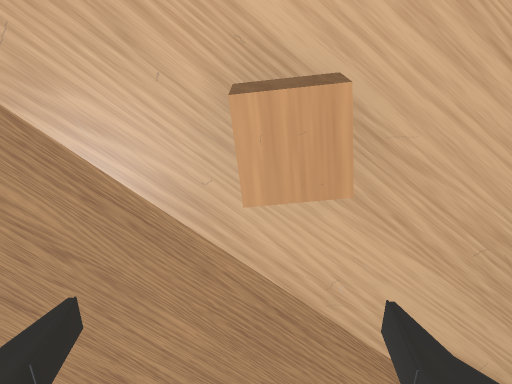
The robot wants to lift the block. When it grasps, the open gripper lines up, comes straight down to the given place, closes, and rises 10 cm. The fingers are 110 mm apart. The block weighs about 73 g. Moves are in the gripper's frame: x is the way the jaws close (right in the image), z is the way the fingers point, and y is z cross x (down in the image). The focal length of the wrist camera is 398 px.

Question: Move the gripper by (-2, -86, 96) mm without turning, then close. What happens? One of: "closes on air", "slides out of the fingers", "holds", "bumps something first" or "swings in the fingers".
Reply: closes on air

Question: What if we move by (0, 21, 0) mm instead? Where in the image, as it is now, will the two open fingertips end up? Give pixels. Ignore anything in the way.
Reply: (89, 356) and (375, 360)

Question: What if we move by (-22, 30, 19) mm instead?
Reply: (61, 335) and (312, 338)

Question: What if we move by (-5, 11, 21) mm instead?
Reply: (93, 299) and (353, 302)

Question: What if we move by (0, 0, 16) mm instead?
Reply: (96, 285) and (372, 288)

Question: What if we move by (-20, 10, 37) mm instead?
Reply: (73, 274) and (312, 276)
